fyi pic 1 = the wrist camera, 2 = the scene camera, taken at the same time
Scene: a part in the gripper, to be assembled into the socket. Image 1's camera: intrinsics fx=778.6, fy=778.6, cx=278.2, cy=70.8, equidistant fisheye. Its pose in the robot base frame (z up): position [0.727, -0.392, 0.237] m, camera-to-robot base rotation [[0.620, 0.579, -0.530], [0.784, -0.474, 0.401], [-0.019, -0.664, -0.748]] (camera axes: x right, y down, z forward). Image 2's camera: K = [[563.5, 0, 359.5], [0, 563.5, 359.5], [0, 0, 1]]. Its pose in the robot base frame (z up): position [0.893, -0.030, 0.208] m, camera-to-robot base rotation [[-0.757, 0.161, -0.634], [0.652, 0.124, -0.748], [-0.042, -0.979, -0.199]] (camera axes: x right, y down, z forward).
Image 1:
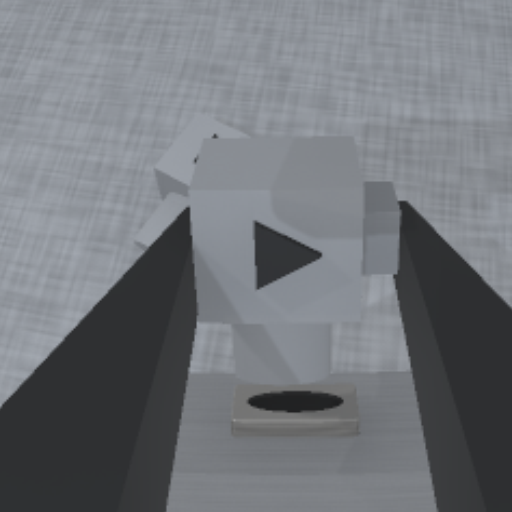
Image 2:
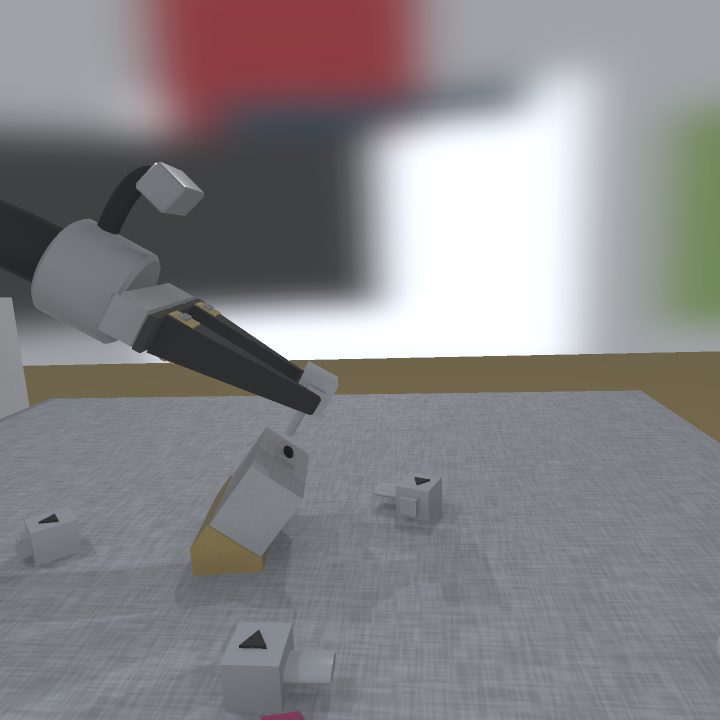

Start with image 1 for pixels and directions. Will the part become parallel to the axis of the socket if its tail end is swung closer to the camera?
No

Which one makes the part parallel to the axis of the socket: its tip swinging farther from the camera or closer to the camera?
Closer

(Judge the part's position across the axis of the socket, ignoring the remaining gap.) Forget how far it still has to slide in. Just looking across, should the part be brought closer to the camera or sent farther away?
farther away

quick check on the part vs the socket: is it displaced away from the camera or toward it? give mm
toward the camera, 7.3 mm
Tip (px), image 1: (282, 375)
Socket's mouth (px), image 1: (295, 401)
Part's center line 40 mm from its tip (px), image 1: (278, 207)
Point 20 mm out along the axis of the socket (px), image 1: (295, 326)
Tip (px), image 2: (289, 431)
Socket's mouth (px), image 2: (288, 451)
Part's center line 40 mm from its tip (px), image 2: (316, 384)
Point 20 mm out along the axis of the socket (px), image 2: (304, 429)
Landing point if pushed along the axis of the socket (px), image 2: (280, 445)
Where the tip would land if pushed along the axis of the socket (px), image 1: (283, 420)

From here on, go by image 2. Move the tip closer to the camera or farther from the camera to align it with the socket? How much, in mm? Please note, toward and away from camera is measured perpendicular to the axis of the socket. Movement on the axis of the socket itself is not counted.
Closer, 1.7 mm
